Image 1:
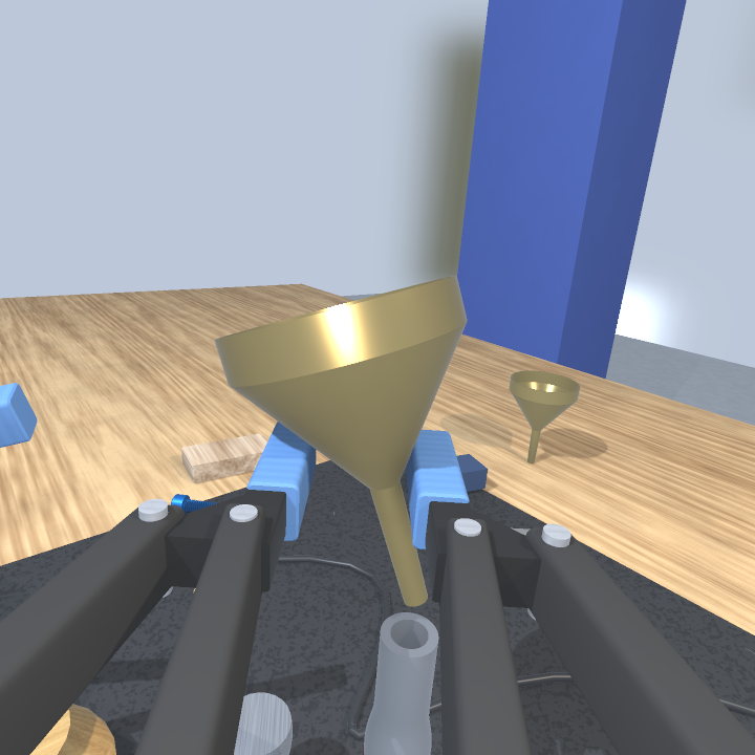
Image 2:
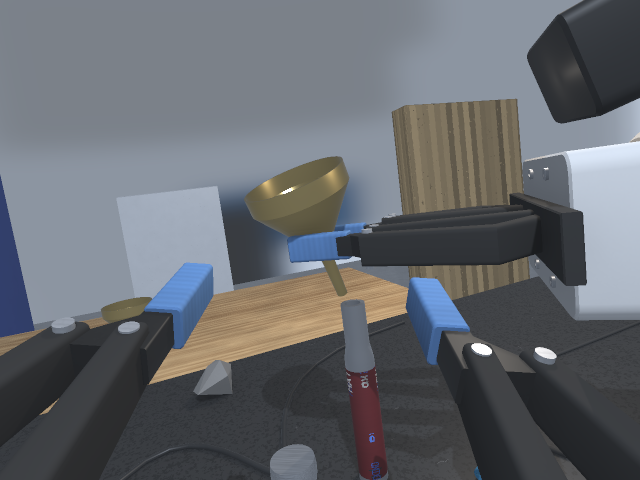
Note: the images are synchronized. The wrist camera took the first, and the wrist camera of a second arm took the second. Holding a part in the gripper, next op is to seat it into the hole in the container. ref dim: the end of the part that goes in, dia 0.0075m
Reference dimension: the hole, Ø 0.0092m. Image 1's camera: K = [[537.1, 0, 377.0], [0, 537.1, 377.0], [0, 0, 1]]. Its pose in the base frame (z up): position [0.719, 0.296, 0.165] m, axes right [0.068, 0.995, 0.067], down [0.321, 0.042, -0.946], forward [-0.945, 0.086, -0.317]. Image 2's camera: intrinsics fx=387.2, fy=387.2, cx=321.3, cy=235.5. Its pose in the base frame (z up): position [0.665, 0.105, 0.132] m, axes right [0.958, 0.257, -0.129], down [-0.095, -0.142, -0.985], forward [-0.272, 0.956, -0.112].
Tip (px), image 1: [416, 599]
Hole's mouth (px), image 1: [409, 633]
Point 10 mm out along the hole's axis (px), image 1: [413, 599]
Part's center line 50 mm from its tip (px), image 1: [363, 406]
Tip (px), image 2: [342, 293]
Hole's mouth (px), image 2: [352, 302]
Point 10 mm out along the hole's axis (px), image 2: [350, 286]
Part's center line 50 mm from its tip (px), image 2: [310, 218]
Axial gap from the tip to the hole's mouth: 5.3 mm
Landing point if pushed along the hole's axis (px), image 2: [343, 302]
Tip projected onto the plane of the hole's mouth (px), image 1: [414, 616]
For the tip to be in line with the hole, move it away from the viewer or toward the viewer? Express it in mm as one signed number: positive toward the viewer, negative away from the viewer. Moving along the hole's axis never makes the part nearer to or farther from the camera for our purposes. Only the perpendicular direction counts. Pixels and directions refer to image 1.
+5.8
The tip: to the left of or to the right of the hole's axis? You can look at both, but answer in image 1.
Right
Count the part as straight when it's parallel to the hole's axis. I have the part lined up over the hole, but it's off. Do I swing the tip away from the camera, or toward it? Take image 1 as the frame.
Away from the camera.
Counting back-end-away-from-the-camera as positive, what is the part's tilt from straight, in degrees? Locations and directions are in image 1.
6.5 degrees
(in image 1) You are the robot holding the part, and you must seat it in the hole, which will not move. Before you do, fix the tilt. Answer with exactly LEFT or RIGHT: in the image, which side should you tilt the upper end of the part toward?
RIGHT
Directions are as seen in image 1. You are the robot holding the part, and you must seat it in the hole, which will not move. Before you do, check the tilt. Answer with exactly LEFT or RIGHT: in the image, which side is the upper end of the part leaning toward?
LEFT
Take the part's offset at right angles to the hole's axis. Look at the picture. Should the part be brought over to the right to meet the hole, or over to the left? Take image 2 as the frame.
right
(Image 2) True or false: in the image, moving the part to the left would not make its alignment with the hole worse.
False
